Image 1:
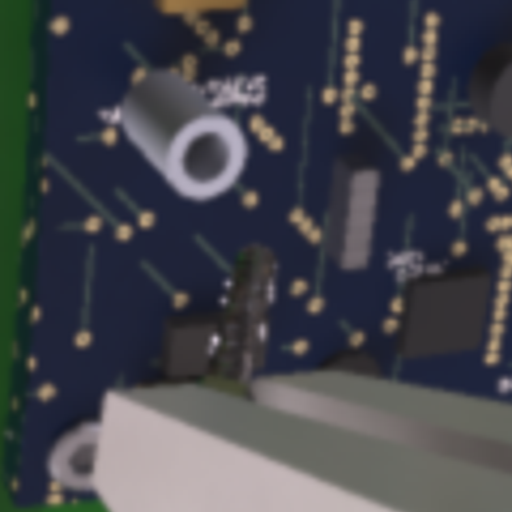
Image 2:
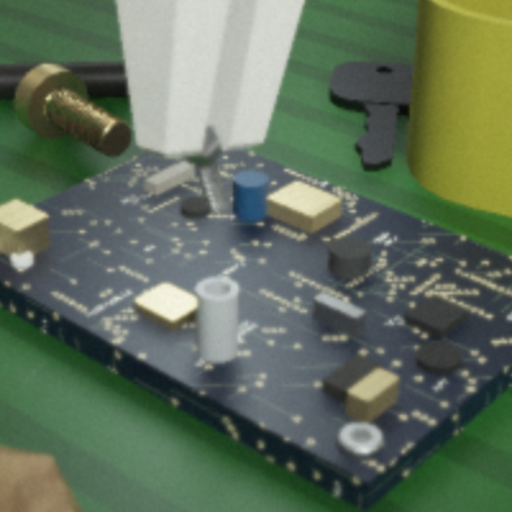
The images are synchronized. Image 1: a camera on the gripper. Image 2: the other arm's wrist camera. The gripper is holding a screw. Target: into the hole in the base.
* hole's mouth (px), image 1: [206, 157]
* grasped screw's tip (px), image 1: [256, 261]
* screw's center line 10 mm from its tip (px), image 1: [233, 358]
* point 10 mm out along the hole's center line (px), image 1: [255, 207]
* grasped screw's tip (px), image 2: [217, 205]
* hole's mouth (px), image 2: [217, 288]
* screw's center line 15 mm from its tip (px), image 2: [202, 148]
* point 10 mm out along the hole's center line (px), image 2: [217, 230]
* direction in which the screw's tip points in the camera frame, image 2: [0.11, 0.49, 0.86]
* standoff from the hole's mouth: 15.4 mm
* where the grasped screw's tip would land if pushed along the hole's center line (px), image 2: [216, 297]
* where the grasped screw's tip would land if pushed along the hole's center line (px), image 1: [181, 179]

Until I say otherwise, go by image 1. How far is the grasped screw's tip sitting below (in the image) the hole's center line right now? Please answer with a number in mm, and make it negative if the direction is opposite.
1.7

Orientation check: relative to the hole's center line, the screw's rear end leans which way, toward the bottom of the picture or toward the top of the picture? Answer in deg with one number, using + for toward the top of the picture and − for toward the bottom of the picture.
-17

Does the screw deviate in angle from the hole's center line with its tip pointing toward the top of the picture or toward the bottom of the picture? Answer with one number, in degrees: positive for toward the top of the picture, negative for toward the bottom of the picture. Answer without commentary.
17

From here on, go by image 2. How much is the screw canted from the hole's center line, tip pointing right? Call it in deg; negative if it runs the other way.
7

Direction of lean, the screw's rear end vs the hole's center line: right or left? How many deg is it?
left, 7 deg

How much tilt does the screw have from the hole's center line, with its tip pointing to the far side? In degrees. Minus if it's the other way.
31

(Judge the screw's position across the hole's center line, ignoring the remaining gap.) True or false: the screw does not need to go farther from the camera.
False

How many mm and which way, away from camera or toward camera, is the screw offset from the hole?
2.4 mm toward the camera.
